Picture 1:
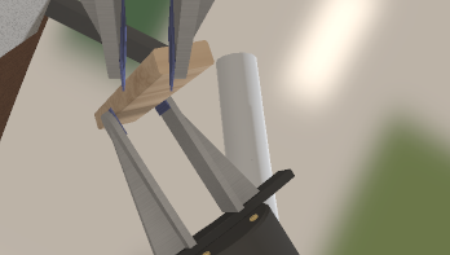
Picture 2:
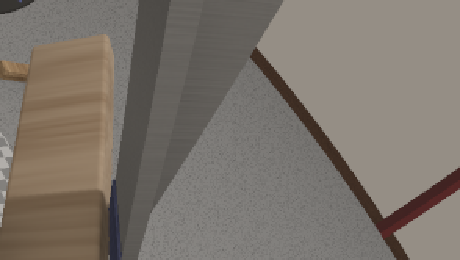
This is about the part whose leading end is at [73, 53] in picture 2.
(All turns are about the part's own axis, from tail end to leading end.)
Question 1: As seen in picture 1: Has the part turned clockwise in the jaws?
Yes
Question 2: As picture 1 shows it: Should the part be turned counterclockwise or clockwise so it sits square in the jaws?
Counterclockwise
